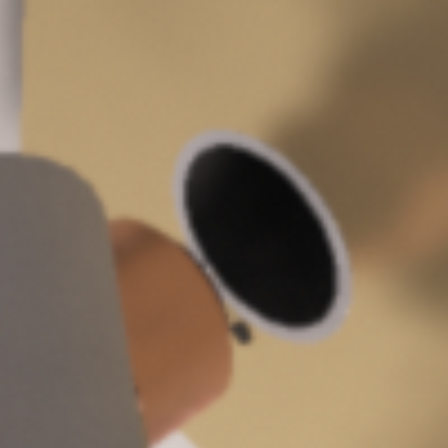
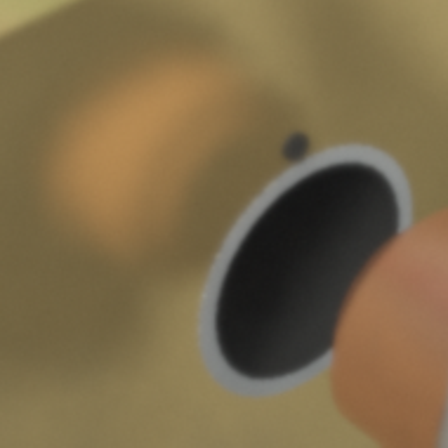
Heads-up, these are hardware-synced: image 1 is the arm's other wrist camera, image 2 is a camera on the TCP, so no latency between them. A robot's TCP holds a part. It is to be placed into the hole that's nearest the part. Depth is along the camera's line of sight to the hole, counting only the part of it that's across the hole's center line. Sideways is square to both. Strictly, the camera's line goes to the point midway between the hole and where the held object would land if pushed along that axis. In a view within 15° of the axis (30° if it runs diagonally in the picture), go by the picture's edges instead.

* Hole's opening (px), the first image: (256, 235)
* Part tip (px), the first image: (177, 297)
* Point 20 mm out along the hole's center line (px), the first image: (77, 355)
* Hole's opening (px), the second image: (312, 269)
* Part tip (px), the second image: (399, 299)
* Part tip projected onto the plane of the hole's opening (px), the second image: (315, 245)
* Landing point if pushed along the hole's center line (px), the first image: (248, 249)
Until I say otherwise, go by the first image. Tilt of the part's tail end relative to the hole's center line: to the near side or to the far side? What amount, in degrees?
1° to the near side
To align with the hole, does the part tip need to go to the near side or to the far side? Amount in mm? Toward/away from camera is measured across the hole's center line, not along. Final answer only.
1.9 mm to the near side
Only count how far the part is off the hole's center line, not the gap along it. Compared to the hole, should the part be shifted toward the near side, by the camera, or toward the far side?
Toward the near side, 1.9 mm.
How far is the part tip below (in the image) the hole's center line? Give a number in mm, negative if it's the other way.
0.5
